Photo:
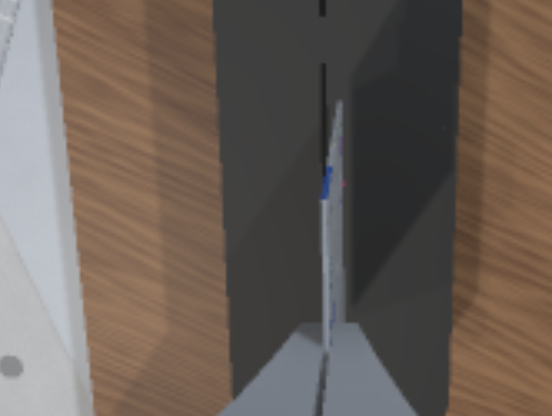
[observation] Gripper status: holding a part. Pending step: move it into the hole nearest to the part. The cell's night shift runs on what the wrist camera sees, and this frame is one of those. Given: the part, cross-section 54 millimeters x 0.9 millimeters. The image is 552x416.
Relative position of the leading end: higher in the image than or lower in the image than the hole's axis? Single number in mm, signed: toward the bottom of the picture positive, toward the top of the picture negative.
6.9

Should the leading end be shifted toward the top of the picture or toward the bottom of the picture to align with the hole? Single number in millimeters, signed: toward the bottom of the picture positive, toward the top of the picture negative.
-6.9

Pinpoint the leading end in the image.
(341, 222)

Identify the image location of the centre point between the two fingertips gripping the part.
(329, 346)

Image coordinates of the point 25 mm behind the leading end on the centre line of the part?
(338, 256)

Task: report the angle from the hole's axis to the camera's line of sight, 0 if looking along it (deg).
13.1°

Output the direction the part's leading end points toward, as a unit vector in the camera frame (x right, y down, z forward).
[0.00, -0.35, 0.94]

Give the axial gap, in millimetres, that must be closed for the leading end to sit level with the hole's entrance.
Hard to tell from nearly end-on: about 0 to 21 mm. A look from the side would settle it.

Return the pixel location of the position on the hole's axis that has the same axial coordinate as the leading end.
(323, 192)

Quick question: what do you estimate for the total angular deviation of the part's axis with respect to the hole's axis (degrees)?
0.4°
